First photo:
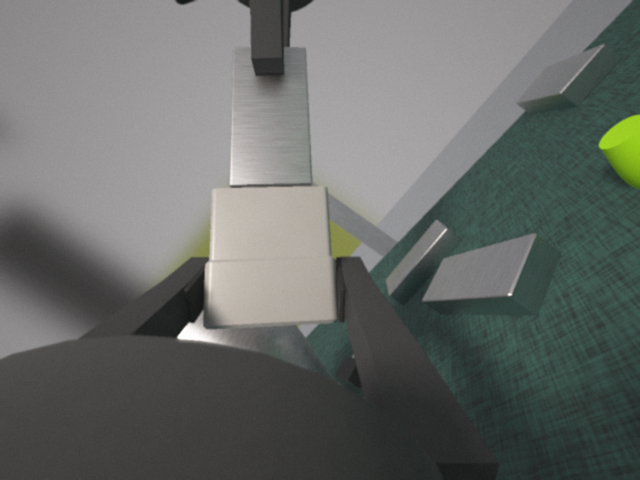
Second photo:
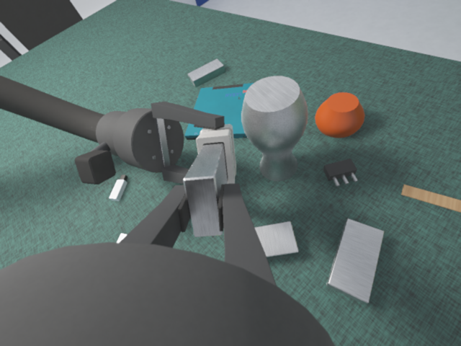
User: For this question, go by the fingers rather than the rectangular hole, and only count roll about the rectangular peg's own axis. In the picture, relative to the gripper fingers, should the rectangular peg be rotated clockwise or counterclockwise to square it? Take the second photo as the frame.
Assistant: It should be rotated clockwise.
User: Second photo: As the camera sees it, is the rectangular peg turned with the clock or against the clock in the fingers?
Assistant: against
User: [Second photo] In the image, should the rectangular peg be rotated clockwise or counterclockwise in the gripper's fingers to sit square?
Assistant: clockwise
